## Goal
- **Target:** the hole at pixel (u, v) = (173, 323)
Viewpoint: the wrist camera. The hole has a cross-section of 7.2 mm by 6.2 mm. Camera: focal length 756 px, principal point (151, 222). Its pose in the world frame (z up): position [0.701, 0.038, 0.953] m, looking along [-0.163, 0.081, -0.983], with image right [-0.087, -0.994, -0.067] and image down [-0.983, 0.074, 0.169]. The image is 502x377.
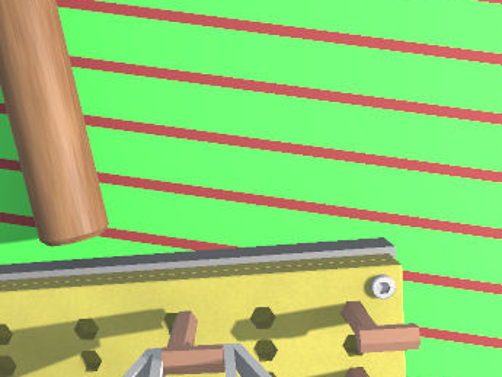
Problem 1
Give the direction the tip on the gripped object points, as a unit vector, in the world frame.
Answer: [0.00, -0.04, -1.00]

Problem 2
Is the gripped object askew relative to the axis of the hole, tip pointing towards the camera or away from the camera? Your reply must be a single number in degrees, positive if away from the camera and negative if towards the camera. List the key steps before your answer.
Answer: Tip at (185, 320)
30 mm back along its center line: (177, 359)
If it were straight, that would be at (183, 359)
The difference has a component of 0.8 px away from the camera
At about 4.14 px/mm, that's 0.8 / 4.14 = 0.2 mm
Its tail end leans asin(0.2 / 30) = 0° that way
Answer: 0

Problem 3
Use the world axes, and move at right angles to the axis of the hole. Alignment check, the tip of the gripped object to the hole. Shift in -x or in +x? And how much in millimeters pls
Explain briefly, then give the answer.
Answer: Move right ≈ -3.2 mm, along [-0.18, -0.98, 0.00]
Move away from the camera ≈ 3.1 mm, along [-0.98, 0.18, 0.00]
x: -3.2 × -0.18 + 3.1 × -0.98 = -2.5 mm
Answer: -x, 2.5 mm

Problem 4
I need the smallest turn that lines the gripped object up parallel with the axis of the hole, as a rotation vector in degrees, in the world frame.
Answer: [3, 0, 0]

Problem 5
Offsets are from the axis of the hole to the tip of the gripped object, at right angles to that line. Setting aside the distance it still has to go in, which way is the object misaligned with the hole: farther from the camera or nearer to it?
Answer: Nearer

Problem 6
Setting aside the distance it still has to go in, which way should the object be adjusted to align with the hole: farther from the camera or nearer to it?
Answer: Farther

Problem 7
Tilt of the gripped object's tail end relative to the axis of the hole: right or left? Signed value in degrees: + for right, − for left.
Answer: -2

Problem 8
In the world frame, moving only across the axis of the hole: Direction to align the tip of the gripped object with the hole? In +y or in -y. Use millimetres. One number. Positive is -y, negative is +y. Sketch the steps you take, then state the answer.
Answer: Move right ≈ -3.2 mm, along [-0.18, -0.98, 0.00]
Move away from the camera ≈ 3.1 mm, along [-0.98, 0.18, 0.00]
y: -3.2 × -0.98 + 3.1 × 0.18 = 3.7 mm
Answer: -3.7
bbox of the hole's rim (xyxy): [161, 312, 185, 334]
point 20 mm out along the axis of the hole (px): (170, 347)
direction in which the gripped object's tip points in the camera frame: [0.11, -0.17, 0.98]
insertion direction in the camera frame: [0.07, -0.17, 0.98]
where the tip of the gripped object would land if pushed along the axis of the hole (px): (186, 314)
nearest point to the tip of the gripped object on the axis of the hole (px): (172, 330)
